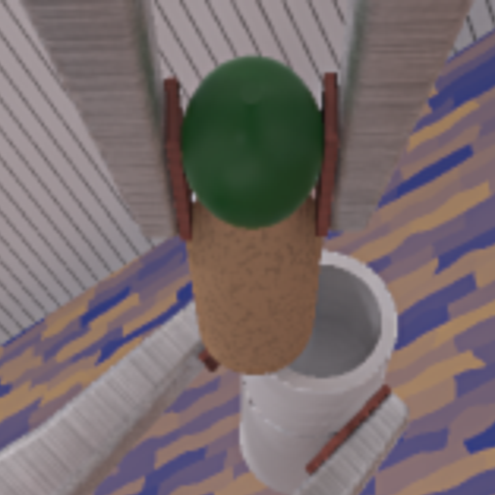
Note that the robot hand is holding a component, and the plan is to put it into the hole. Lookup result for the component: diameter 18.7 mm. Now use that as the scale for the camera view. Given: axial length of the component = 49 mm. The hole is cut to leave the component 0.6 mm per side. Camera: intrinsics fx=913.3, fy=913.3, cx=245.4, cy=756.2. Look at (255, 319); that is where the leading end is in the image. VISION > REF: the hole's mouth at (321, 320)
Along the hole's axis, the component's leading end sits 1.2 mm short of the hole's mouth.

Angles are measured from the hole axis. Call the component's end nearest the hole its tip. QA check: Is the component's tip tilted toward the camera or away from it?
The tip is tilted 7° away from the camera.

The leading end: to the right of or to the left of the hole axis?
left

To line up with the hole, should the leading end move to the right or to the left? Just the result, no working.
right

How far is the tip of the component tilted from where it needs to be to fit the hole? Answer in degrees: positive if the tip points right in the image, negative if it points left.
+2°

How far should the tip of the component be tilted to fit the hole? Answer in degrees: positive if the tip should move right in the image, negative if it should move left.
-2°

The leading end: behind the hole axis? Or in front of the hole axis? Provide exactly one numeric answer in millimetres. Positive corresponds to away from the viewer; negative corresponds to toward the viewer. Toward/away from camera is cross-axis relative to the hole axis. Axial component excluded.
-1.9
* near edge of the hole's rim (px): (314, 377)
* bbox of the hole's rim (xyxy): [259, 264, 382, 377]
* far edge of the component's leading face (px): (261, 264)
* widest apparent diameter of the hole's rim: 123 px
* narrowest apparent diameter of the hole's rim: 113 px
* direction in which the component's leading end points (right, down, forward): [0.02, 0.02, 1.00]
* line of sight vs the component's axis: 27°
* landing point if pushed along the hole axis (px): (255, 323)
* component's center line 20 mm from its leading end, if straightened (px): (260, 231)
